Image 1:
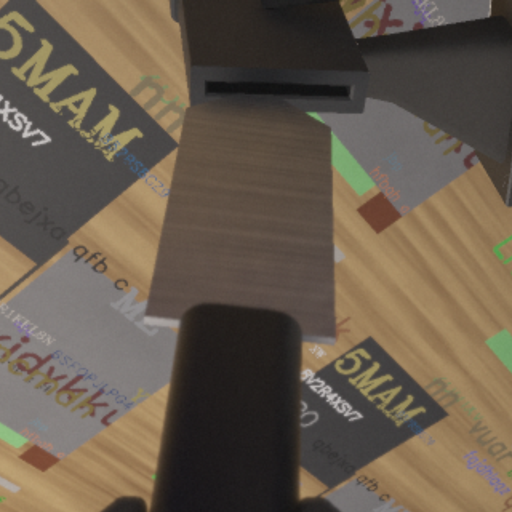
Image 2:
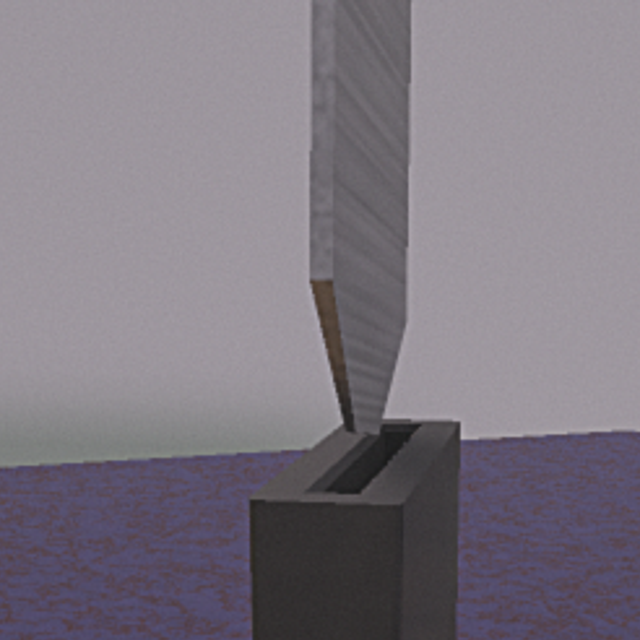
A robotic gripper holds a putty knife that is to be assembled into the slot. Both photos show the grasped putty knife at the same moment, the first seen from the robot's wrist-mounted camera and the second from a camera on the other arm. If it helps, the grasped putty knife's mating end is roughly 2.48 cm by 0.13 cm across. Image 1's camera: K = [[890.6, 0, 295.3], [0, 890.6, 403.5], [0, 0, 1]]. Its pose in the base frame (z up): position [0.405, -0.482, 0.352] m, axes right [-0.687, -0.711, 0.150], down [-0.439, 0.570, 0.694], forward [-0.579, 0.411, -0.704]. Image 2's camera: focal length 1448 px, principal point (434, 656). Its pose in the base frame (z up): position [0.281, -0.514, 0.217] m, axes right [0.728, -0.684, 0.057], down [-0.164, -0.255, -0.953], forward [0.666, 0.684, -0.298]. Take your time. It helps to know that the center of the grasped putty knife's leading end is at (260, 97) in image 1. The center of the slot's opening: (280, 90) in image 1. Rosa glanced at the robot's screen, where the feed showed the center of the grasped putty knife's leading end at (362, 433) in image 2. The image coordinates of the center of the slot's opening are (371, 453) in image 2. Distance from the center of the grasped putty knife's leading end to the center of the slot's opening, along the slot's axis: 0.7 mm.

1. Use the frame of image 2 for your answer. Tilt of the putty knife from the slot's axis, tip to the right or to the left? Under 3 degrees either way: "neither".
neither
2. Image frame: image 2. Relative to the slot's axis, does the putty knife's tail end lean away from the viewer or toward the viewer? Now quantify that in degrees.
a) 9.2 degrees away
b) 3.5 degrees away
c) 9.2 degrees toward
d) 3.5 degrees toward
a
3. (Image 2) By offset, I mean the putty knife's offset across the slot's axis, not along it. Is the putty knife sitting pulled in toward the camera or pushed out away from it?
Pushed out away from the camera, 3.6 mm.
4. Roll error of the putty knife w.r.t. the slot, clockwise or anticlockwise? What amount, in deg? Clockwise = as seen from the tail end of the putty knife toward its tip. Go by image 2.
1.9 degrees clockwise
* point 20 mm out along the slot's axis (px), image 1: (296, 151)
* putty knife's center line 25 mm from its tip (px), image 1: (254, 176)
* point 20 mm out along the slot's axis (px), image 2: (372, 105)
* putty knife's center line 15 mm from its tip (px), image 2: (365, 188)
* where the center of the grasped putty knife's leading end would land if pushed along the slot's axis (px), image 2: (362, 444)
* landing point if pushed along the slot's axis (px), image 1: (260, 95)
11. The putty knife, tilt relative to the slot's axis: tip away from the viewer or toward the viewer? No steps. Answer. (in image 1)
away
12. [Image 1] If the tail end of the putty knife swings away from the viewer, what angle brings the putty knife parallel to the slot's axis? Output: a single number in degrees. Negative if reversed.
+2.1
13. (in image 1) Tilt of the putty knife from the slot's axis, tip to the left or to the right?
right
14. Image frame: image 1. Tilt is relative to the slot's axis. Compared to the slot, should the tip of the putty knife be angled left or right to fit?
Left.
